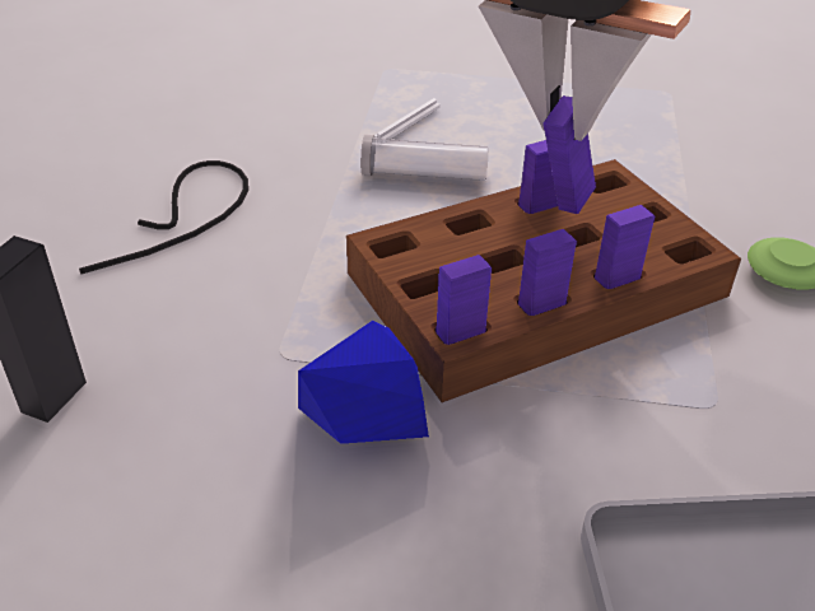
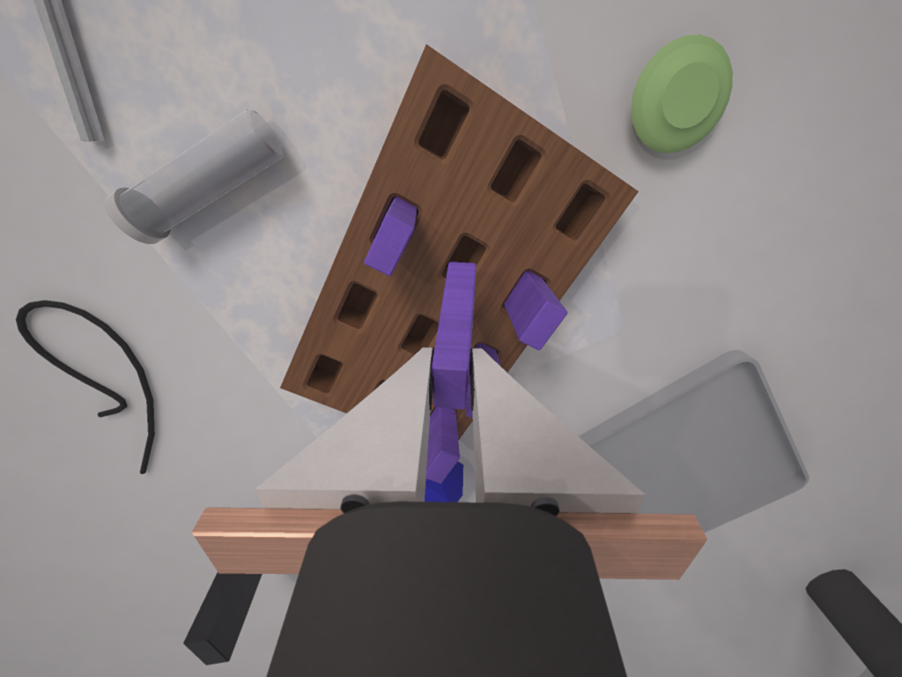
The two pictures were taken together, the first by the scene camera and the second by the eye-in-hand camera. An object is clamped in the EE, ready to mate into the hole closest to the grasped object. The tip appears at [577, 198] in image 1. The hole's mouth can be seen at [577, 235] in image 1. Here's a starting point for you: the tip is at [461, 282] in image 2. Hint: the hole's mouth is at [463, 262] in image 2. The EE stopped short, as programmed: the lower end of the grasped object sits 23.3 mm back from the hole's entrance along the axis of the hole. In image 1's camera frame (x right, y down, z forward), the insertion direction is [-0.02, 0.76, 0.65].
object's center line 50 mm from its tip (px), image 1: [565, 123]
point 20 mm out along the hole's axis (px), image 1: [582, 204]
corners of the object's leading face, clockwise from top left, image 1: [577, 183], [594, 187], [577, 214], [559, 209]
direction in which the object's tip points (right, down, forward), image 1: [0.25, 0.62, 0.74]
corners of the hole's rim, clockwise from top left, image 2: [464, 235], [488, 248], [463, 289], [440, 276]
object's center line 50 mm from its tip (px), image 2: [452, 371]
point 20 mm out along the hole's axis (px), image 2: [467, 276]
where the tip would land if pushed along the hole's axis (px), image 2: [458, 266]
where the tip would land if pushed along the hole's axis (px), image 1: [571, 235]
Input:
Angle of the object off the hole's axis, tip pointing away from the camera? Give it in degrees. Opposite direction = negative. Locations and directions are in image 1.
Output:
13
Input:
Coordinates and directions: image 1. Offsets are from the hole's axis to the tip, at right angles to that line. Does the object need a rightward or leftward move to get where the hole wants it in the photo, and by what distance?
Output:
Rightward, 3.0 mm
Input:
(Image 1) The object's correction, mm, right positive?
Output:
3.0 mm
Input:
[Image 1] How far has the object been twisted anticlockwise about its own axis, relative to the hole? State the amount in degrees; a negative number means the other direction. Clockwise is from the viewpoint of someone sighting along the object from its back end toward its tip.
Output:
29
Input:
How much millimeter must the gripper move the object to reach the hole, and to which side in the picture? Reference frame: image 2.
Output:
3.0 mm to the right
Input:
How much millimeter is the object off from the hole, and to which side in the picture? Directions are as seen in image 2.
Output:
3.0 mm to the left
